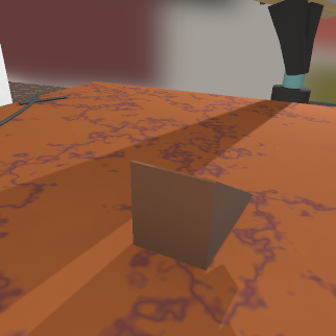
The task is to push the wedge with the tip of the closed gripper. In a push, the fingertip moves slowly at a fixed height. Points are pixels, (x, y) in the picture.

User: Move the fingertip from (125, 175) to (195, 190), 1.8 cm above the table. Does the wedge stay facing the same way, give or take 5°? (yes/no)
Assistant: no
